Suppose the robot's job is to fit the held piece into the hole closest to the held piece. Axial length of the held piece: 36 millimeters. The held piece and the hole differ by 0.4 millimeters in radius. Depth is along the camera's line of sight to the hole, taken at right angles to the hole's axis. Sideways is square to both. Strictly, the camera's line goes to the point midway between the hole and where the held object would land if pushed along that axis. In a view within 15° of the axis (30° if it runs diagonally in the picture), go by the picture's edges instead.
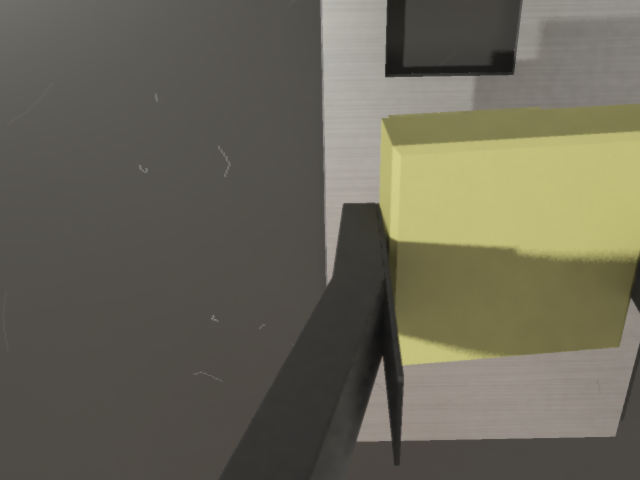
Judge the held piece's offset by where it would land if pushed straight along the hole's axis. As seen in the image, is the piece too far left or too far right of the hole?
Too far left

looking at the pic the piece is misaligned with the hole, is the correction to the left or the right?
to the right

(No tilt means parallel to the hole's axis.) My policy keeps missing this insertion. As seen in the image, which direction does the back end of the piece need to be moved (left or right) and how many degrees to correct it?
Left, 5 degrees

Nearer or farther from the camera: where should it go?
nearer
